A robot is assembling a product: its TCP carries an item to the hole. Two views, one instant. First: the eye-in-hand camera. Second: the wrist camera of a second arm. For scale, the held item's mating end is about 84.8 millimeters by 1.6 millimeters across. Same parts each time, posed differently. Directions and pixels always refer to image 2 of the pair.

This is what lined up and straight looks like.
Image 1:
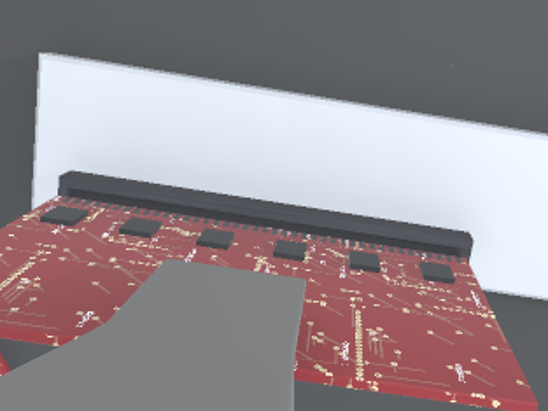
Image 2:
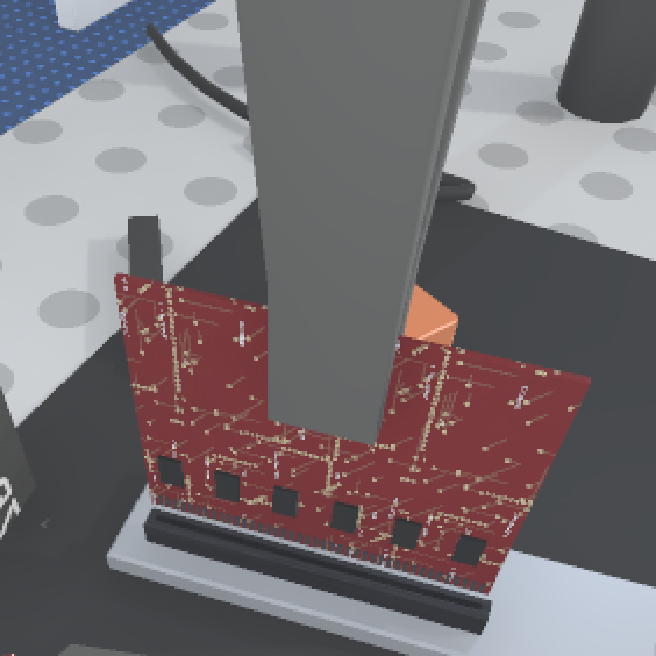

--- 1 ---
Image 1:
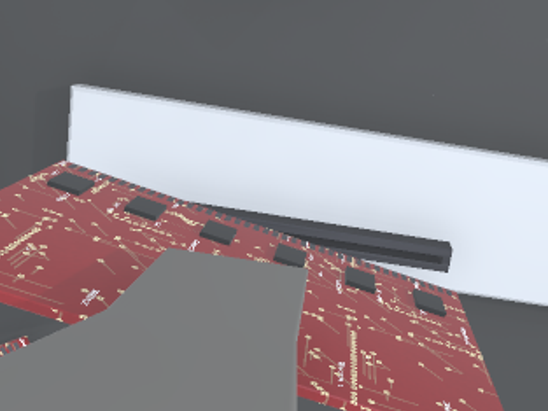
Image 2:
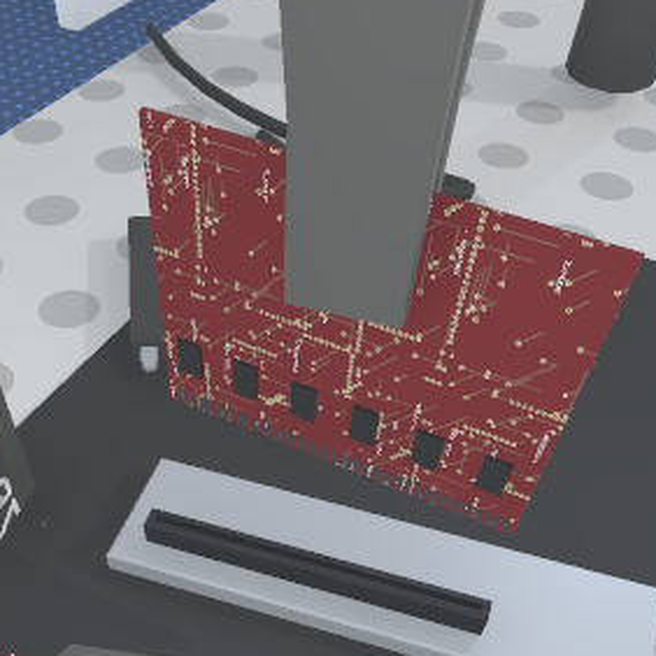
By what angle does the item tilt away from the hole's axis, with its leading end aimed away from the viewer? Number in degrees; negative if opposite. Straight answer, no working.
0
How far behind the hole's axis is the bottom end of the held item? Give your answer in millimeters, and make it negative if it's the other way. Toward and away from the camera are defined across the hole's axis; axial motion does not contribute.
8
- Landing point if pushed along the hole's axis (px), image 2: (322, 535)
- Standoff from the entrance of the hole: 26 mm

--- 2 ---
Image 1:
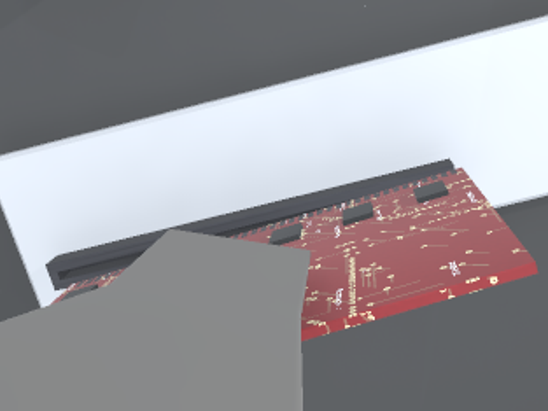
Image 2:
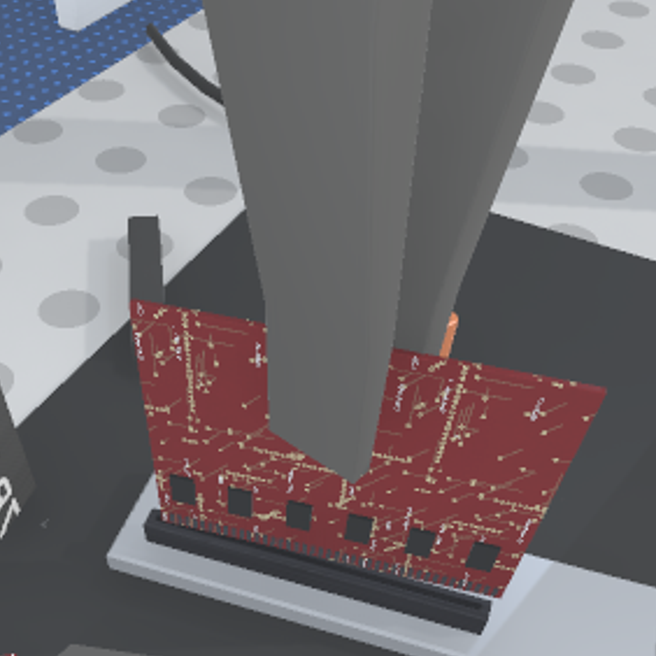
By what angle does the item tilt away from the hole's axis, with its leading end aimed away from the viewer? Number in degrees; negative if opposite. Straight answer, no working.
0
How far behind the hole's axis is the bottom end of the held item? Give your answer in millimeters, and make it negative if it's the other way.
-1
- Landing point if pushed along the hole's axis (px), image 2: (325, 564)
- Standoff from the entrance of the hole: 3 mm

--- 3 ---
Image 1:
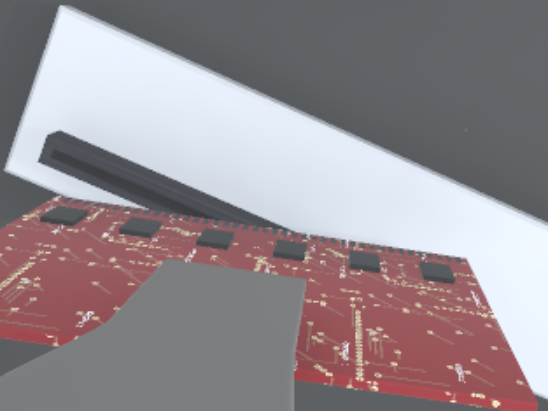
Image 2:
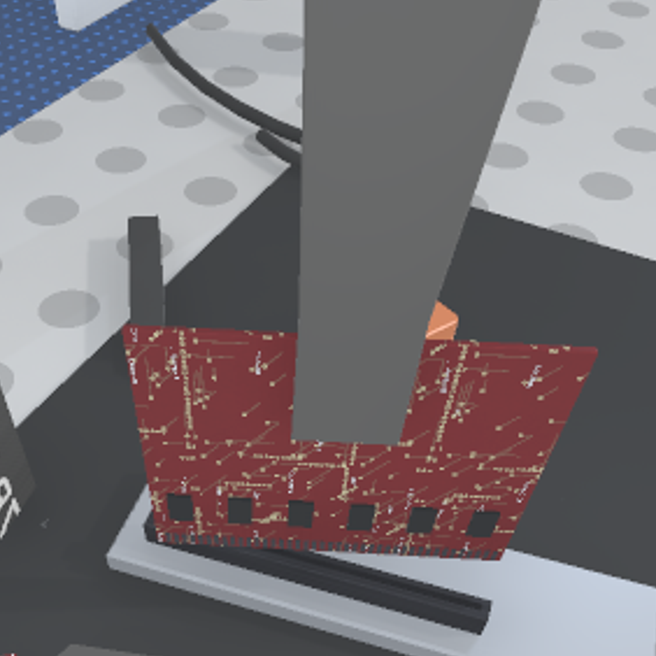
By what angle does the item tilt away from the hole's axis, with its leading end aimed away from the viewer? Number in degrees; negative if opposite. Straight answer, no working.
0
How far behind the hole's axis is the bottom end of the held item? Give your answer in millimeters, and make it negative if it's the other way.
3
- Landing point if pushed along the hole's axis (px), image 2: (327, 554)
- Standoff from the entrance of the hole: 2 mm

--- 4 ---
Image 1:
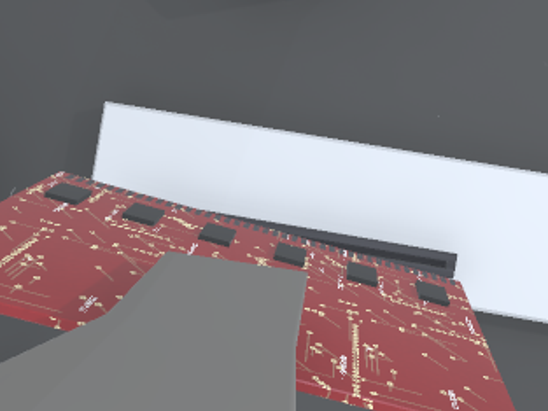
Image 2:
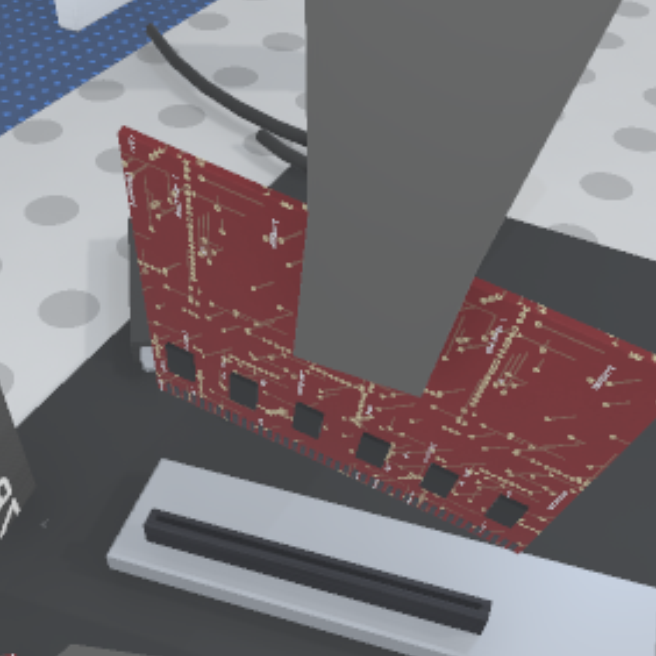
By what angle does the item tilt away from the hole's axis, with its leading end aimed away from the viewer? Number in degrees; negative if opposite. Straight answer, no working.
16
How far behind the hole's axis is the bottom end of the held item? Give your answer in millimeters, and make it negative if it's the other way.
1
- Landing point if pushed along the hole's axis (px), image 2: (323, 557)
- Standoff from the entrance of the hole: 32 mm
